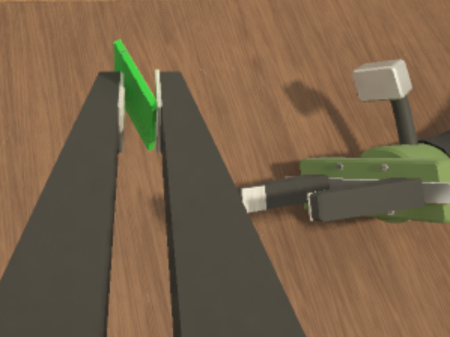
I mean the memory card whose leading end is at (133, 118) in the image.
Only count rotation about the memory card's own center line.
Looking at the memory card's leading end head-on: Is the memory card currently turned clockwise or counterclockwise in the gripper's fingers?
Clockwise
